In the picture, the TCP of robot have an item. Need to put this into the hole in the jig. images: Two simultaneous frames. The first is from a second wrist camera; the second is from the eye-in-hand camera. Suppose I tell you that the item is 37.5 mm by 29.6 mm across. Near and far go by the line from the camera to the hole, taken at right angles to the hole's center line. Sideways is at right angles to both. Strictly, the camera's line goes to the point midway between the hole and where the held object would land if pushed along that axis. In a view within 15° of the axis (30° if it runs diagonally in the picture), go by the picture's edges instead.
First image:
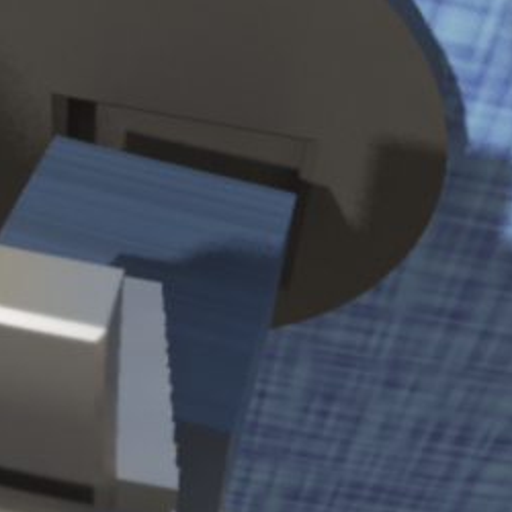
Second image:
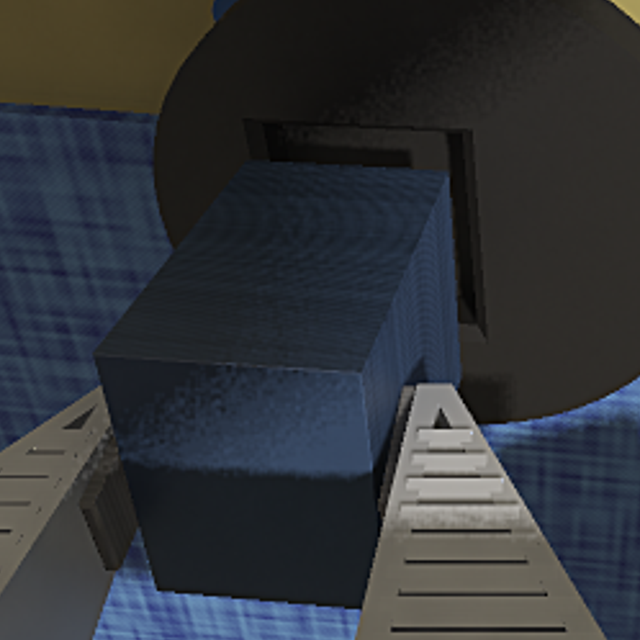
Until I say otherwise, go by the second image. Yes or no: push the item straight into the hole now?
No. Tilt the item's rear end 2 degrees to the right and 4 degrees further from the camera, pivoting on its leading end. Then push it straight in.

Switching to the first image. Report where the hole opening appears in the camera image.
(176, 199)

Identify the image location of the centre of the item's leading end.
(167, 233)

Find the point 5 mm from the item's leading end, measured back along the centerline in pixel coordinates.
(159, 255)

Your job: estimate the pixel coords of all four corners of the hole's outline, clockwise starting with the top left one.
(63, 105), (306, 149), (279, 281), (64, 242)

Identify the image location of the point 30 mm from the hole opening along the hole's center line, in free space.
(139, 338)

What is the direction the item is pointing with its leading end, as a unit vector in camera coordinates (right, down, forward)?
[0.11, -0.60, 0.80]

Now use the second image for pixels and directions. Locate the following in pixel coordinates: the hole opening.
(372, 237)

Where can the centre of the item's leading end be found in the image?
(359, 272)

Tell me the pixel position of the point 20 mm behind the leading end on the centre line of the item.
(316, 359)

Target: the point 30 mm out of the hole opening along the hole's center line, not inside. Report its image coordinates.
(313, 377)

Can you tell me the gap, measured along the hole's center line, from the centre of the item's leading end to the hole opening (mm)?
8

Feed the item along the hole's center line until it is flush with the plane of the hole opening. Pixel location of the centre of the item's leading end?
(374, 238)

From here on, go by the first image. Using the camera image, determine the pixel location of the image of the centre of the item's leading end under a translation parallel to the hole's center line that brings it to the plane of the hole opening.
(177, 198)
